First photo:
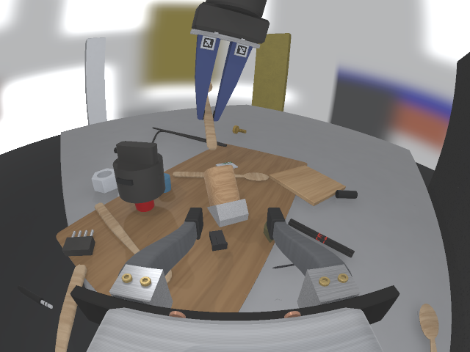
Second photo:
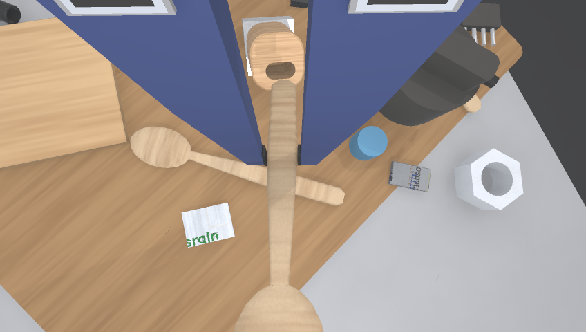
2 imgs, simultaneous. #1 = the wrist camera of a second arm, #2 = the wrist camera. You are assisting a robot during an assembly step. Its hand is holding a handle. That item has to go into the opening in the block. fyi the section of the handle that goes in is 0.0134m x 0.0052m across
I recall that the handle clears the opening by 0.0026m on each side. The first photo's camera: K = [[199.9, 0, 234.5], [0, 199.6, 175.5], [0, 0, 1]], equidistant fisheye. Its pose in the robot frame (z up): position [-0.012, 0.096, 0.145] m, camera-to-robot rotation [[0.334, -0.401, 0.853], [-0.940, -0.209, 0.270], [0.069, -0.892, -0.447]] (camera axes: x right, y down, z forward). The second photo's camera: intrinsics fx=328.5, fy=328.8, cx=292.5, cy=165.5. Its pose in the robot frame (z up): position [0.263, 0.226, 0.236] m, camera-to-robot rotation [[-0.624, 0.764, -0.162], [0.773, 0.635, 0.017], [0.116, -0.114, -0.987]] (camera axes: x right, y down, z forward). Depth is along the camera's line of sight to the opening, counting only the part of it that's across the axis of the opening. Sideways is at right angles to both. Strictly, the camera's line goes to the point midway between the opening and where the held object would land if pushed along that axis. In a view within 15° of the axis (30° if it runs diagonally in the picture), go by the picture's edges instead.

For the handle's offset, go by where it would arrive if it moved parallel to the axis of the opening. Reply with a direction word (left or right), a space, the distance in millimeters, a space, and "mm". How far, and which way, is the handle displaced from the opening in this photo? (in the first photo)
right 2 mm
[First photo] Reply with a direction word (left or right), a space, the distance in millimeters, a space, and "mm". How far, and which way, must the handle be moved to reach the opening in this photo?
left 2 mm
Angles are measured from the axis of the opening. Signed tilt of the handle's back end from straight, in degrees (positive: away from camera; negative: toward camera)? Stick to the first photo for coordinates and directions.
+18.6°
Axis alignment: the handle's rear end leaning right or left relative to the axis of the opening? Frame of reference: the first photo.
Right
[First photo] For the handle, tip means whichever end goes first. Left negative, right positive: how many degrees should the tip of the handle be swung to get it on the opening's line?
3.2°
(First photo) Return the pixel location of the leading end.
(212, 149)
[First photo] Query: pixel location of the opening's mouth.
(215, 170)
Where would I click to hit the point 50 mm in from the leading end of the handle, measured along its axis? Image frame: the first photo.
(208, 120)
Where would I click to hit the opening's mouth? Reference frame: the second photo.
(280, 70)
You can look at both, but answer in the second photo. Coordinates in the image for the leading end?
(283, 82)
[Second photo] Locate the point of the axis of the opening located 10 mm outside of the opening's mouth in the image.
(283, 75)
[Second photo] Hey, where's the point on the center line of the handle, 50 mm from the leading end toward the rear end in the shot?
(282, 146)
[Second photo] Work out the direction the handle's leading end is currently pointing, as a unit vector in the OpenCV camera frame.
[-0.01, -0.74, 0.67]
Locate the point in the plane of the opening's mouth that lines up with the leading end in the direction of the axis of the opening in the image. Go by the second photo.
(277, 69)
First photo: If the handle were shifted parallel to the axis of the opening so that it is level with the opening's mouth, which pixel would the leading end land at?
(217, 169)
